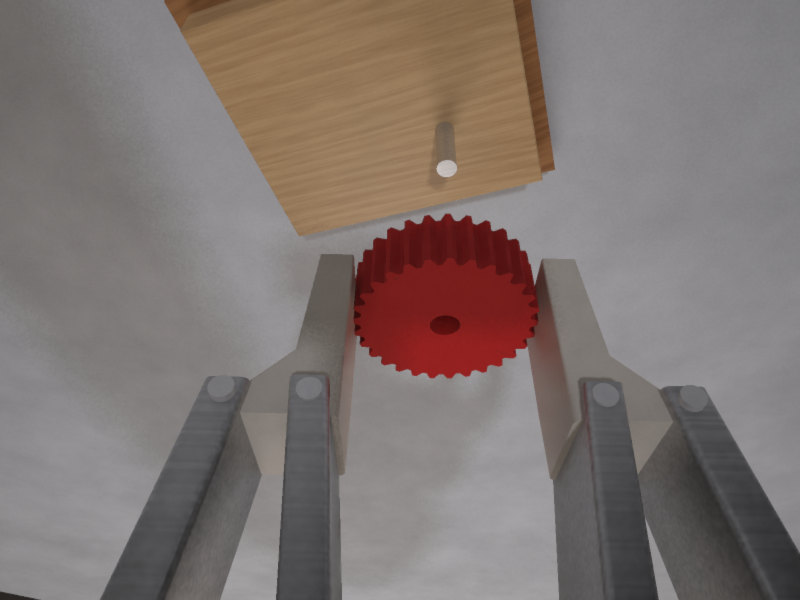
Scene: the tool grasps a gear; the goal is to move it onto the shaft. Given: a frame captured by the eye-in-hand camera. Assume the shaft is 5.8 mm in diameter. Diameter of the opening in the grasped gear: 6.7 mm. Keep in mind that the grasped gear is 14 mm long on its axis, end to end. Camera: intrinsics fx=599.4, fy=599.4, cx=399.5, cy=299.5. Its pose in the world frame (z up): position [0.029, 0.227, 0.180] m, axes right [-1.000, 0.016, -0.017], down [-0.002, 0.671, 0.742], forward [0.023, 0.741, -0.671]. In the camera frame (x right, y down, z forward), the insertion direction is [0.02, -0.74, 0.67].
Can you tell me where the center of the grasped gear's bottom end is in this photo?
(443, 281)

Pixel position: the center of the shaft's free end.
(446, 168)

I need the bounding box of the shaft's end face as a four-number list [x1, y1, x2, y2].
[436, 160, 457, 177]

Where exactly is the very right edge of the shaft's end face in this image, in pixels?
(457, 167)

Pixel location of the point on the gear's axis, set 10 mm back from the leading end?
(444, 313)

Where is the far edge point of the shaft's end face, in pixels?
(447, 177)

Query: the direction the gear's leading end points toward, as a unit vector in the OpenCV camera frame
[0.02, -0.74, 0.67]

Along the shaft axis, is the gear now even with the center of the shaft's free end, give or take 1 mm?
no

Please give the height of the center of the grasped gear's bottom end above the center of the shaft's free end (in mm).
44 mm

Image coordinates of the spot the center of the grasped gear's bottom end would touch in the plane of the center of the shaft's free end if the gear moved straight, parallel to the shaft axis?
(438, 171)

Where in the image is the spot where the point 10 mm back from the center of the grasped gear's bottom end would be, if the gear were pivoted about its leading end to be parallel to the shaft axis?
(444, 313)

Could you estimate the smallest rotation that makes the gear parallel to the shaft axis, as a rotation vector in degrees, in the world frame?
[0, 0, 0]

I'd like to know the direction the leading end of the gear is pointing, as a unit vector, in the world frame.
[0.00, 0.00, -1.00]

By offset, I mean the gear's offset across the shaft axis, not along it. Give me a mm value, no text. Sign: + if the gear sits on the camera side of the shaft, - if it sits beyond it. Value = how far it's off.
-1

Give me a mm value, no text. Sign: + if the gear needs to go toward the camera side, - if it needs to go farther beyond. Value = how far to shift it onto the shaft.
1

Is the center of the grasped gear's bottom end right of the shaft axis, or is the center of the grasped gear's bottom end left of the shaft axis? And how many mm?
left, 2 mm

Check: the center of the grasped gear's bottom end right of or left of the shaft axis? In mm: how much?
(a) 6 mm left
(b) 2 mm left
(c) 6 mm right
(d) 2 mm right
b

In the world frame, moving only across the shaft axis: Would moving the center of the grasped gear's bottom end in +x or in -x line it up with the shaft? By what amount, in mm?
-x, 2 mm
